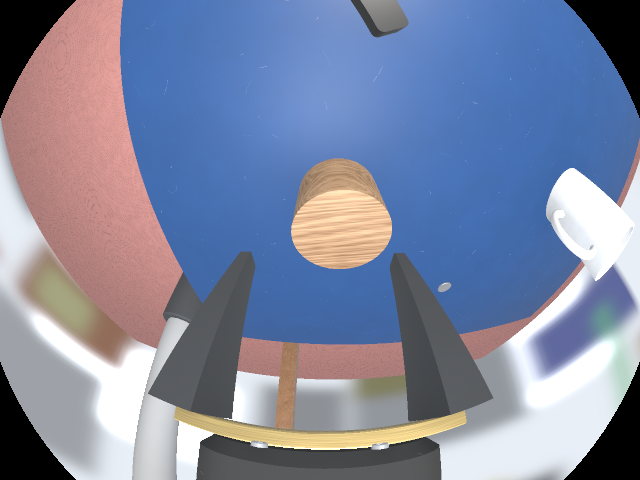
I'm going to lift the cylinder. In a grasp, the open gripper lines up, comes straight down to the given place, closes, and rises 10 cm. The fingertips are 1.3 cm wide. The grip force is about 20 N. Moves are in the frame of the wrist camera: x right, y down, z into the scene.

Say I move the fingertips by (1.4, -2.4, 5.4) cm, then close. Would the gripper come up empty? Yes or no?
No
